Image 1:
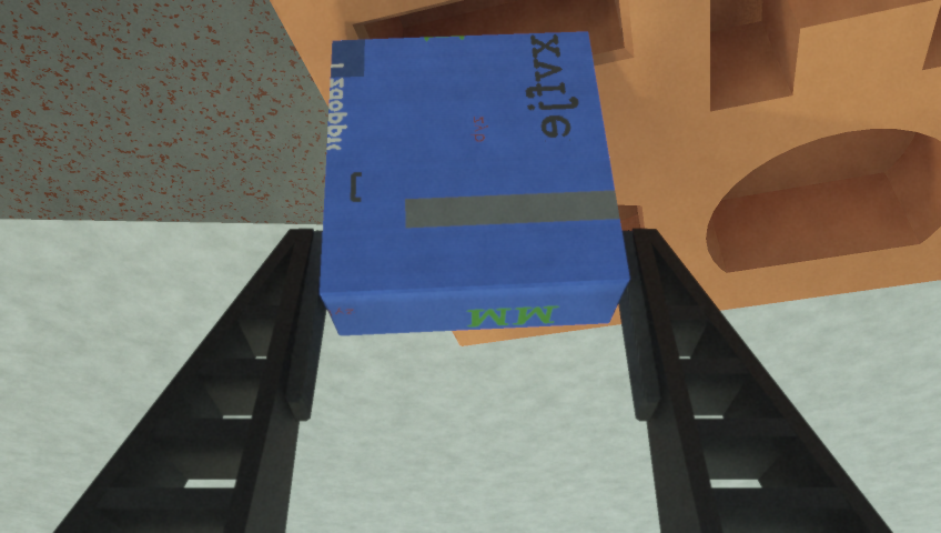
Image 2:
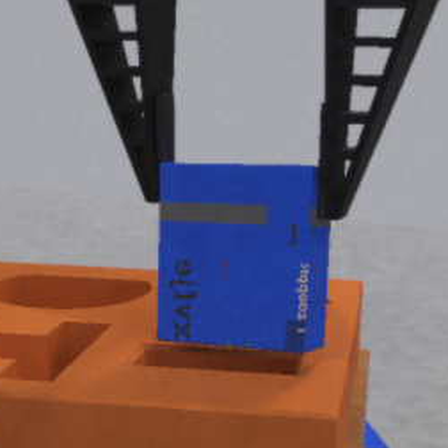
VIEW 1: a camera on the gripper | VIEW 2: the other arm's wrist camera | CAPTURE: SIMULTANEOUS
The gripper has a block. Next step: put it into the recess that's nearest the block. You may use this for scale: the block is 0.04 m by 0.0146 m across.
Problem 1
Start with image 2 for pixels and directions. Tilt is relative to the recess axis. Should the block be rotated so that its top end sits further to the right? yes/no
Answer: no
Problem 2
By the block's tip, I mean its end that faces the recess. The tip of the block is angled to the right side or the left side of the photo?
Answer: It is angled to the left side.
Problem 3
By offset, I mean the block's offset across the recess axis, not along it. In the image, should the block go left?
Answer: Yes
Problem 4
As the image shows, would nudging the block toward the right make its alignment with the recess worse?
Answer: Yes
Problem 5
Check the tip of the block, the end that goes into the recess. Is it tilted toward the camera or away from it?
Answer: Toward the camera
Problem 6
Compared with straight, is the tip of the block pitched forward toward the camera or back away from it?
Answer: The tip is pitched forward toward the camera.
